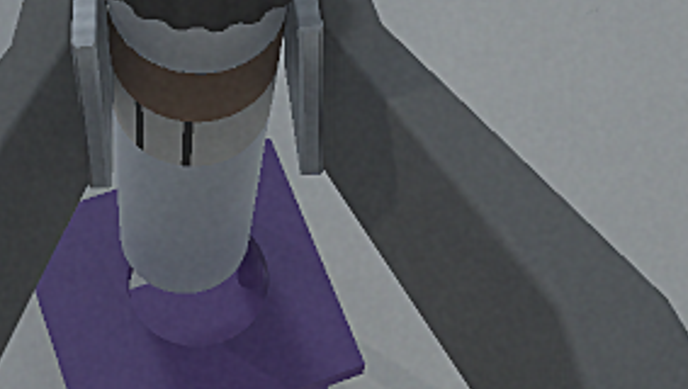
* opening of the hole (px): x=197, y=278
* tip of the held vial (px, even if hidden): x=184, y=234
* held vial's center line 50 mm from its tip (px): x=192, y=90
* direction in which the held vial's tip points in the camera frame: [-0.07, 0.40, 0.91]
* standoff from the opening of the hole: 5 mm
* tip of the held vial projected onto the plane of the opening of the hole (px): x=185, y=246
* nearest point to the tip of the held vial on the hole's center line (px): x=196, y=267
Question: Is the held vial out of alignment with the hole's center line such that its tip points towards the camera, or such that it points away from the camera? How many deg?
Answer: away, 2.3°
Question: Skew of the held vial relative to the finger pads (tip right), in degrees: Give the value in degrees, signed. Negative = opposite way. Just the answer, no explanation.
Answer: -3.3
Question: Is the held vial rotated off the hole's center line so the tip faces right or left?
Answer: left
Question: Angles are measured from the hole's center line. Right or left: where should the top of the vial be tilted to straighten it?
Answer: left
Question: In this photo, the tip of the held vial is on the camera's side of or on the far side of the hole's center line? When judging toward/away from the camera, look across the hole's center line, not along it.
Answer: far side
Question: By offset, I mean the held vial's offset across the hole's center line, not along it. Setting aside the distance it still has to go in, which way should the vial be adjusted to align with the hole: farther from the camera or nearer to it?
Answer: Nearer
